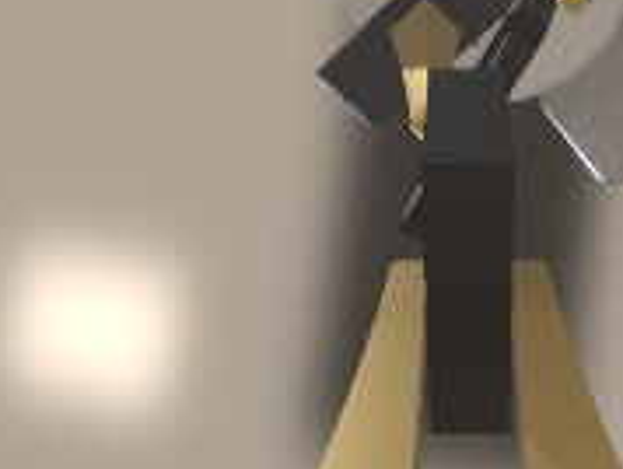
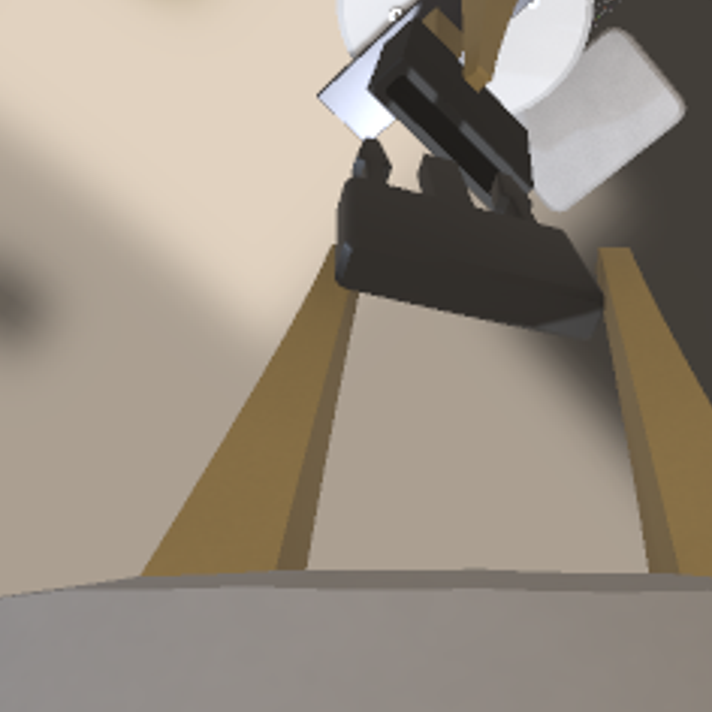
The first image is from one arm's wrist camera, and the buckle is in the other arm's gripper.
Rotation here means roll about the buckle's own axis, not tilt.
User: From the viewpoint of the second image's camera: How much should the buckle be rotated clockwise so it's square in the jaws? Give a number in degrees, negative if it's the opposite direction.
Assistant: -17.8
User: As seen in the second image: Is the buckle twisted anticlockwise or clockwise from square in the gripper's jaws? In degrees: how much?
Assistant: clockwise, 17.8 degrees
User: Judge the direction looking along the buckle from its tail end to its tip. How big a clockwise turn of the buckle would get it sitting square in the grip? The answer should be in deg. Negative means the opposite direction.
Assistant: -17.8
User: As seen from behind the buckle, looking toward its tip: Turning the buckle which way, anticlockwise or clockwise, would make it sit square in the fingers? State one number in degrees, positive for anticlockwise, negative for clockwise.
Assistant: 17.8
